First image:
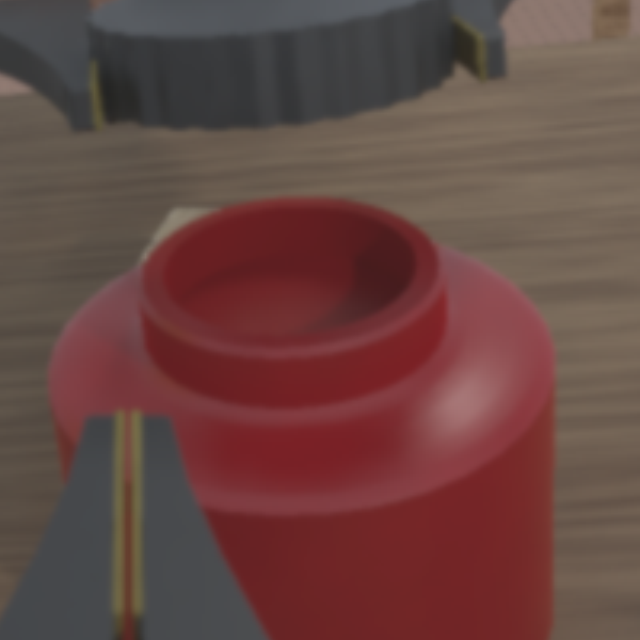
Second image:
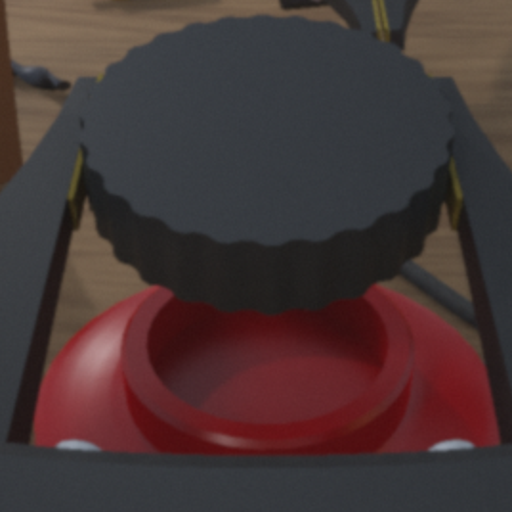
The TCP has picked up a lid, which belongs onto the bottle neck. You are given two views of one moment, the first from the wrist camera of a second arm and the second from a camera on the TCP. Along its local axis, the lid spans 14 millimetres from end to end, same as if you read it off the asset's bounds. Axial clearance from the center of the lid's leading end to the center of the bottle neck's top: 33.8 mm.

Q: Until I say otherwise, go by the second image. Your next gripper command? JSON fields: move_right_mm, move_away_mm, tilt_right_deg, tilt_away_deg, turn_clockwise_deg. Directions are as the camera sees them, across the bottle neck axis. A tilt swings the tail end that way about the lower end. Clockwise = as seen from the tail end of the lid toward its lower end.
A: {"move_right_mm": 0.2, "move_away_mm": 0.0, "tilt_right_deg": 0, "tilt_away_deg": 9, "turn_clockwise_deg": 0}
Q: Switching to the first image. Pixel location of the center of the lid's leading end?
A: (274, 80)
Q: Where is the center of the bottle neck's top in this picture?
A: (288, 265)
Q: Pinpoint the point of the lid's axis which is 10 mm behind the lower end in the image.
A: (268, 19)
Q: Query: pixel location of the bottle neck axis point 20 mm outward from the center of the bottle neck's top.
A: (279, 159)
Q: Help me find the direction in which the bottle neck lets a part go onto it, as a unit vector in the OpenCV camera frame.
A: [0.12, 0.90, 0.41]
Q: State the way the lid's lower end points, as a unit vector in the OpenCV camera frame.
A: [0.12, 0.96, 0.26]
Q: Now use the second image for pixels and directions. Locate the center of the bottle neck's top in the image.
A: (267, 338)
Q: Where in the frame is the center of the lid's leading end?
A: (266, 180)
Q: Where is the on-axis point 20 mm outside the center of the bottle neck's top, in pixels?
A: (267, 249)
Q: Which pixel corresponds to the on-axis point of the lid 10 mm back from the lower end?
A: (266, 131)
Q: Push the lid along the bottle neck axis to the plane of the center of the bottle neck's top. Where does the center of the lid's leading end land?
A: (266, 338)
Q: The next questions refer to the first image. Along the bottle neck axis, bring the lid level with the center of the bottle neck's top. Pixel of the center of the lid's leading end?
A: (289, 265)
